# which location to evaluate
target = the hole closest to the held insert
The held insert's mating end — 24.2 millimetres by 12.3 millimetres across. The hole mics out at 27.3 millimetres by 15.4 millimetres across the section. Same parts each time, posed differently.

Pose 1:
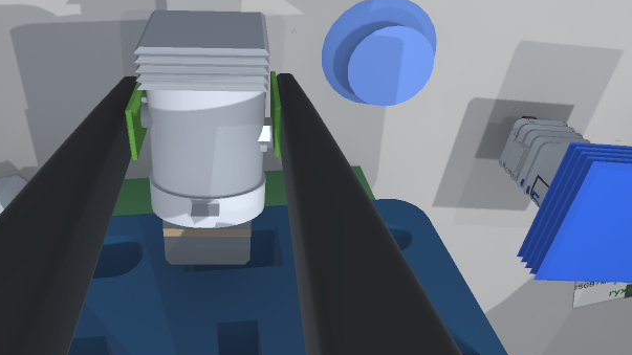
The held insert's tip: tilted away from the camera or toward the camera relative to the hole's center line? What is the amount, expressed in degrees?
1.7 deg away
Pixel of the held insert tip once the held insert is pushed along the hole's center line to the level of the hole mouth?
(209, 256)

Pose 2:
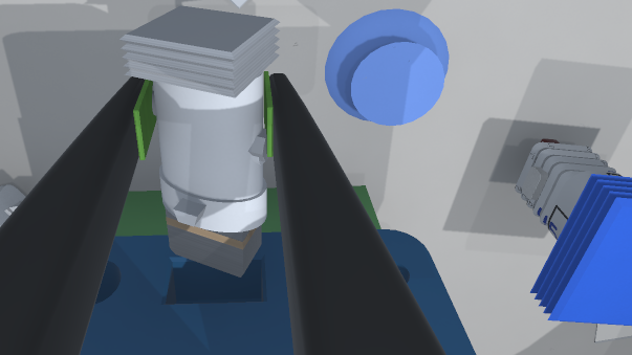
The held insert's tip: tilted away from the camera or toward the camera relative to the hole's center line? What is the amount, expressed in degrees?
0.0 deg
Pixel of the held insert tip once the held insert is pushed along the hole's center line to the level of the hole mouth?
(216, 262)

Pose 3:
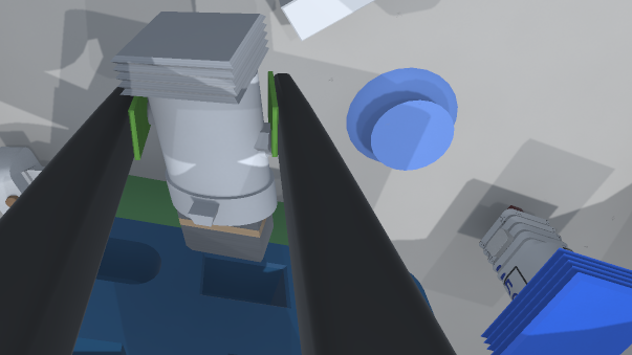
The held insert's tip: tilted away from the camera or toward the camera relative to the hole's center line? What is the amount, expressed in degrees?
9.9 deg away
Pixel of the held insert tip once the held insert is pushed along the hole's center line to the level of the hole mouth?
(220, 277)

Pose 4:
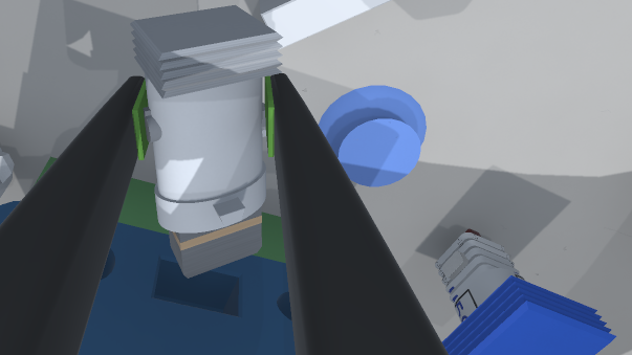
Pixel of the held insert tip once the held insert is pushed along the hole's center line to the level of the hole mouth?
(197, 294)
